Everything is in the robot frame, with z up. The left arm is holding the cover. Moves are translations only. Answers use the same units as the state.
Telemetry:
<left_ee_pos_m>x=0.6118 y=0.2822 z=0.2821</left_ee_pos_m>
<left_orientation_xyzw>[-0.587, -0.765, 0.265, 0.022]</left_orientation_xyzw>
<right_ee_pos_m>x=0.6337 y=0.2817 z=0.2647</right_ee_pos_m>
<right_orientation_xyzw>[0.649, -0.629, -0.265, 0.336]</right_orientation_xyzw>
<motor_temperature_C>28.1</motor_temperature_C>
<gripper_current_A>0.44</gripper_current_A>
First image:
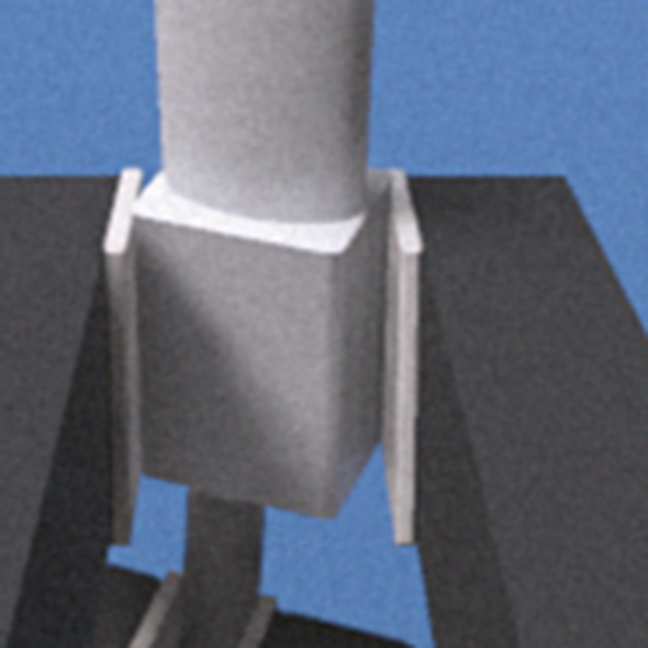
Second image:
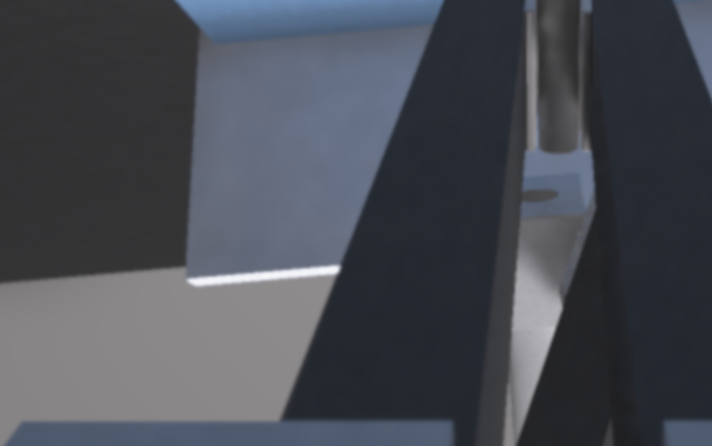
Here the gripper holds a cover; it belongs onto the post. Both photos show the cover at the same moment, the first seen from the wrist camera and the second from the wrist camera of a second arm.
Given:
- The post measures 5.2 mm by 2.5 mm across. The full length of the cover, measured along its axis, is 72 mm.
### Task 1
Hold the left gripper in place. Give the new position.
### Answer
x=0.6118 y=0.2822 z=0.2821
